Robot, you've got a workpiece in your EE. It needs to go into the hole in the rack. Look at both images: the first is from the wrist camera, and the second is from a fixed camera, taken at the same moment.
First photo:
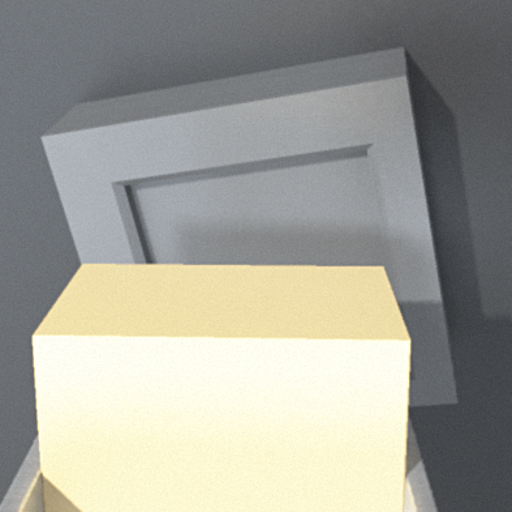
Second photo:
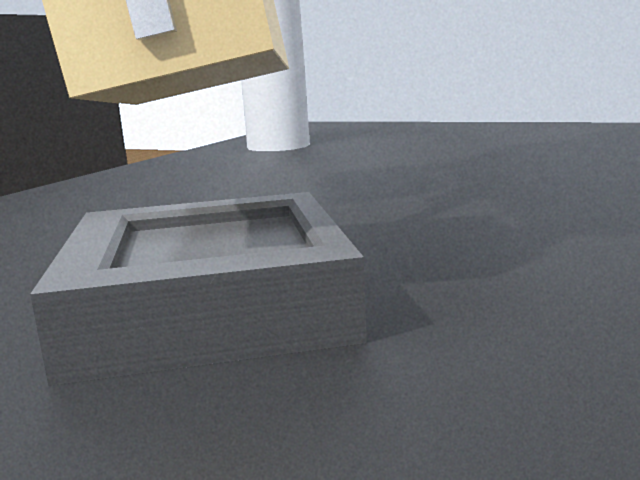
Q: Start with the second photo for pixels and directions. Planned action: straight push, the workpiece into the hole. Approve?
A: No. Tilt the workpiece's rear end 8° right and 9° towards the camera, pivoting on its leading end. Turn it 11° counterclockwise, as seen from its rear end. Then slide it straight in.
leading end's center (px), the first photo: (233, 402)
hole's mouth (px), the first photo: (265, 282)
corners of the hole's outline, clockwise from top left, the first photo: (121, 189), (366, 153), (406, 373), (180, 392)
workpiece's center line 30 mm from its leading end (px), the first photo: (222, 501)
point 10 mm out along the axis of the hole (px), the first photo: (259, 305)
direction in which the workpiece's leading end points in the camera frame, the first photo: [0.05, -0.21, 0.98]
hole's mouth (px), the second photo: (211, 228)
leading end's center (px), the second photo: (194, 81)
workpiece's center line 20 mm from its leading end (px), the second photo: (176, 12)
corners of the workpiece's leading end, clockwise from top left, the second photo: (70, 98), (274, 49), (289, 69), (135, 105)
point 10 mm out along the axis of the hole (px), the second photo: (208, 197)
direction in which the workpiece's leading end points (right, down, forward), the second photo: [0.22, 0.96, 0.17]
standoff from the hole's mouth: 44.8 mm
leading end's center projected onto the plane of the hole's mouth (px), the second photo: (210, 228)
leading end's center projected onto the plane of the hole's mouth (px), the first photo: (265, 280)
